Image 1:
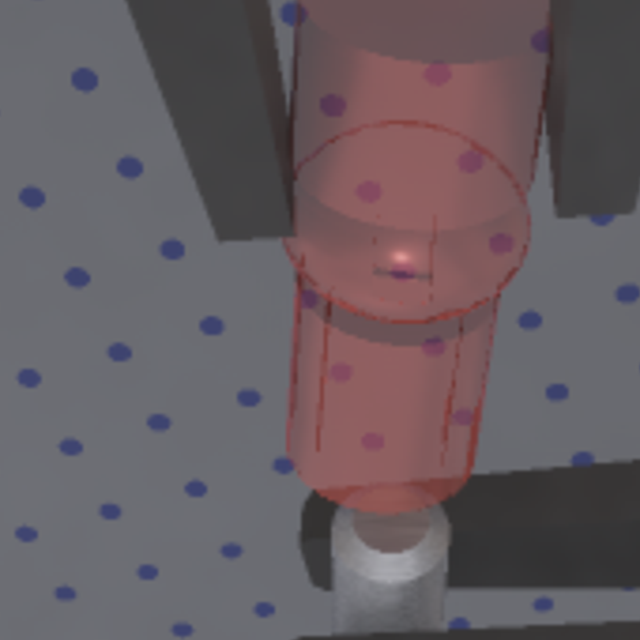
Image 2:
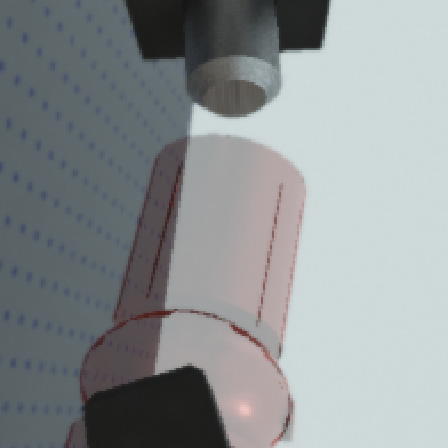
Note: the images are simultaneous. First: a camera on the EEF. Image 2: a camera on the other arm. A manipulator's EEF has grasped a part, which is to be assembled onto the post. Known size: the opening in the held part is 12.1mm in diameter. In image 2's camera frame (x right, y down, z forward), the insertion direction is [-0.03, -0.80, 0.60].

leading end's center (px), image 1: (380, 447)
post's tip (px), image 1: (391, 520)
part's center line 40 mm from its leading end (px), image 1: (419, 82)
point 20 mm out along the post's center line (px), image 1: (394, 399)
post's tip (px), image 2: (235, 99)
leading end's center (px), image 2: (229, 180)
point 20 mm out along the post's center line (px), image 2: (244, 247)
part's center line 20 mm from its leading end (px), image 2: (196, 337)
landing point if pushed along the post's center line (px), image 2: (225, 105)
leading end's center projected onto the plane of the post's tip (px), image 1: (379, 509)

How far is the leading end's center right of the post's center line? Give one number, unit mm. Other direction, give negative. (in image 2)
-1

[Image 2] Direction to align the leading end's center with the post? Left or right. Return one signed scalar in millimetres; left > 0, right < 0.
-1

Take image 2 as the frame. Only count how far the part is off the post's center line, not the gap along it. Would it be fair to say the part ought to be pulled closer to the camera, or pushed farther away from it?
pulled

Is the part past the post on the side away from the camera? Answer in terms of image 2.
Yes

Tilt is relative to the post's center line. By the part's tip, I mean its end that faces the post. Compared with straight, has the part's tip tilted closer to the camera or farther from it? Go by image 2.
Farther from the camera.

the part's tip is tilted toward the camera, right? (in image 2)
no

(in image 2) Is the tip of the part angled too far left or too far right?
Too far right

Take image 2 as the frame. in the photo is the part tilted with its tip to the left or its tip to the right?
right

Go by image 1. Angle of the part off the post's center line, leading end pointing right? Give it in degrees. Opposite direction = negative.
-4

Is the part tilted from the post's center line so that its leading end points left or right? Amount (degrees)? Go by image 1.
left, 4°
